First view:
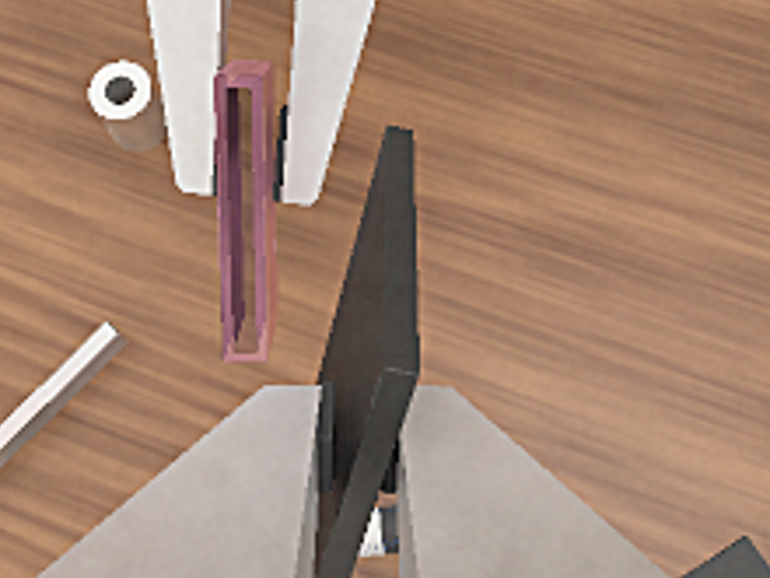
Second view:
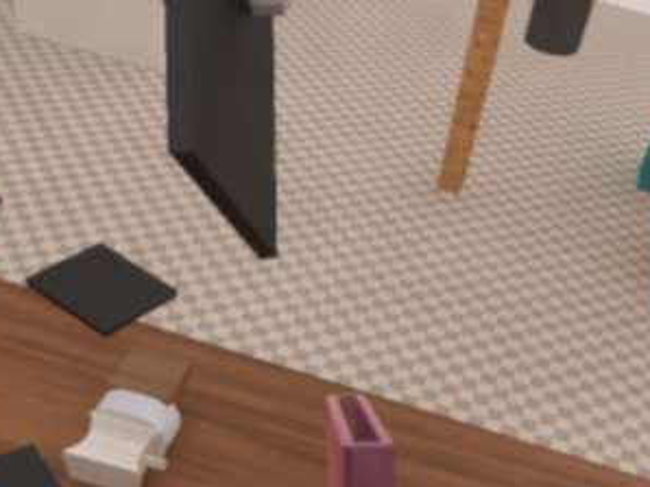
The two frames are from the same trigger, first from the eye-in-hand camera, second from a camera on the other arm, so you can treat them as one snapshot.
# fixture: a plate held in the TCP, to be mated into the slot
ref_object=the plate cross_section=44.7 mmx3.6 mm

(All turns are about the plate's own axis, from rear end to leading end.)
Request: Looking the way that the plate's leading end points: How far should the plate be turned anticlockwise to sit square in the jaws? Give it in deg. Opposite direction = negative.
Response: 13.0
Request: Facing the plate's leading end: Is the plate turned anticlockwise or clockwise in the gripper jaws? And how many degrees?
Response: anticlockwise, 13.0°
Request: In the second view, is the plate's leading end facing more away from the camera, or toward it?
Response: toward
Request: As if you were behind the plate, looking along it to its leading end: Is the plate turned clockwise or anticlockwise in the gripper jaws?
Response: clockwise
